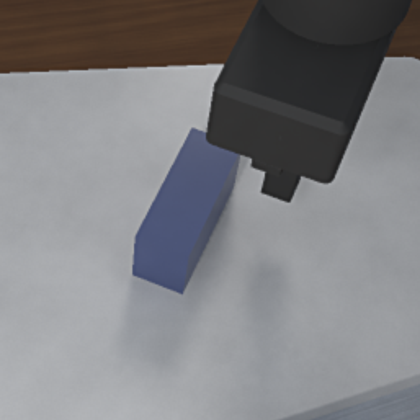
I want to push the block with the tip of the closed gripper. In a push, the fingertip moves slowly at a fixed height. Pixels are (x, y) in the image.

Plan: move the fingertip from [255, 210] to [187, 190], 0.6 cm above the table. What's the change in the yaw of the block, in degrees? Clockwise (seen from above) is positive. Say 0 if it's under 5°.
-35
